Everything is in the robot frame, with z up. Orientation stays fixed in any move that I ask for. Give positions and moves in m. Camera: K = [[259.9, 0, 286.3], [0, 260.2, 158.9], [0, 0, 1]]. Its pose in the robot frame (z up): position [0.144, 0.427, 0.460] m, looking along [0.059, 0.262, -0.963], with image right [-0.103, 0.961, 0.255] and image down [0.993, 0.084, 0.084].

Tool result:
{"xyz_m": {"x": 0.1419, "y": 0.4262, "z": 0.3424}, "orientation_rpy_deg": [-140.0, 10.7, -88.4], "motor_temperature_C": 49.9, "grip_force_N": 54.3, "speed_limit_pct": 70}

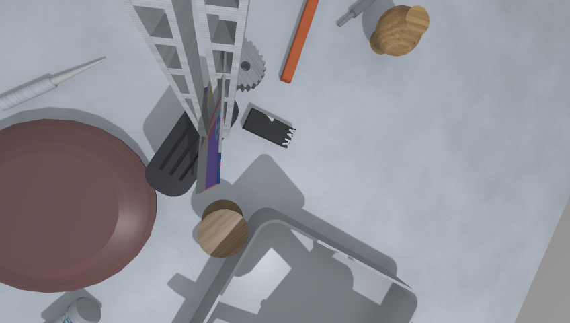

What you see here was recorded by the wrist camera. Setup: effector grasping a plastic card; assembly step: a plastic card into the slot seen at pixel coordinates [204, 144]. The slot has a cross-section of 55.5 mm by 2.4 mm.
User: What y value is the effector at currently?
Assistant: 0.4262
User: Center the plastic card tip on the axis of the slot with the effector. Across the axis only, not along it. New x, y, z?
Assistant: {"x": 0.1385, "y": 0.4284, "z": 0.3424}
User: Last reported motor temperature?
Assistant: 49.9 C
